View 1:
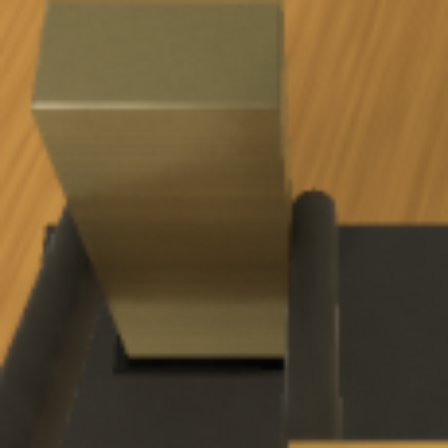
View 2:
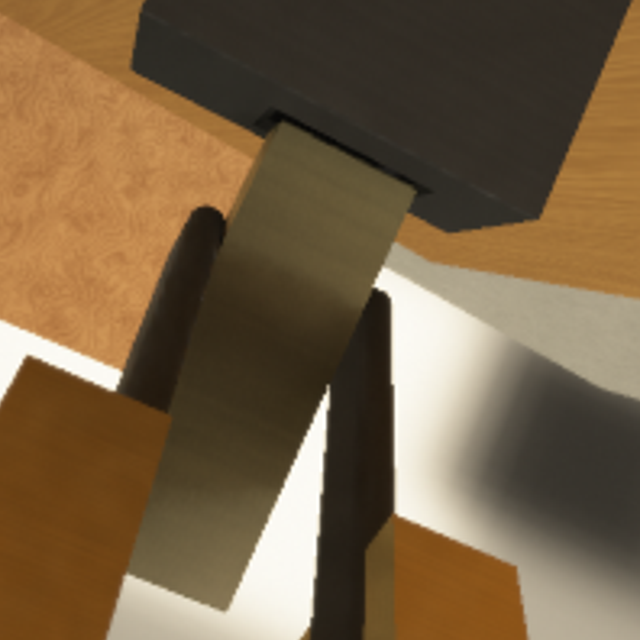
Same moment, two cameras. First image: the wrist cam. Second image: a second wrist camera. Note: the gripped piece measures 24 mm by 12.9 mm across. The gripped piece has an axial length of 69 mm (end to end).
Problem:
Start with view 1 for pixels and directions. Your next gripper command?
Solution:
It's lined up and straight, so push it straight in.
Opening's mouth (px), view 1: (215, 318)
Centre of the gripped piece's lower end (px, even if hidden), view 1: (213, 315)
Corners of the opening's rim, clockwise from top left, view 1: (132, 273), (302, 273), (301, 365), (124, 365)
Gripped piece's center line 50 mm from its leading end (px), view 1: (179, 148)
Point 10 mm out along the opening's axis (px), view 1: (210, 291)
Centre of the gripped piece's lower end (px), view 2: (341, 159)
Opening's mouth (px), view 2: (341, 157)
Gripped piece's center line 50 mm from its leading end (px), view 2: (205, 449)
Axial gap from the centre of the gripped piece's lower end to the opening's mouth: 0.2 mm
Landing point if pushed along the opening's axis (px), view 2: (342, 158)
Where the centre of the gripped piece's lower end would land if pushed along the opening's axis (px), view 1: (213, 316)
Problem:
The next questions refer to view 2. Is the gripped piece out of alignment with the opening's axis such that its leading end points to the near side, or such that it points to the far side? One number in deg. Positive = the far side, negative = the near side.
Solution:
0
